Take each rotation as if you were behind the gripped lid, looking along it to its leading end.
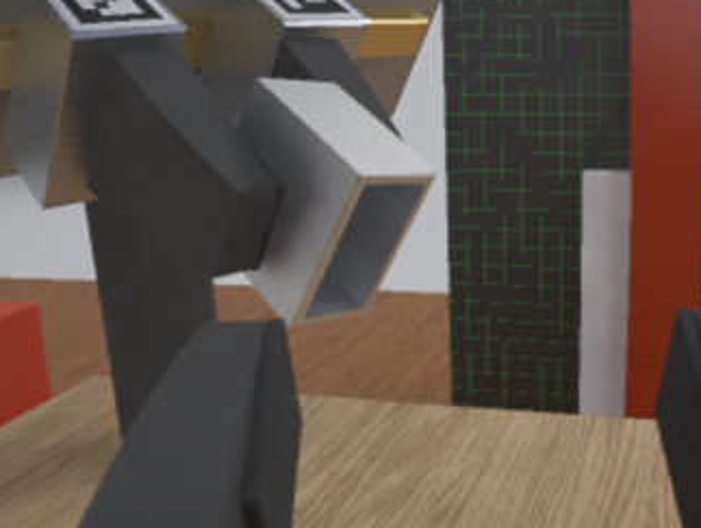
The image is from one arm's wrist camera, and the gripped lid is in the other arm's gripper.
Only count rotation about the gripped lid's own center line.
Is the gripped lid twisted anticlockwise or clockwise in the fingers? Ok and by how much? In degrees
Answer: Anticlockwise, 7°

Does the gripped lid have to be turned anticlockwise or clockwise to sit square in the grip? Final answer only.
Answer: Clockwise
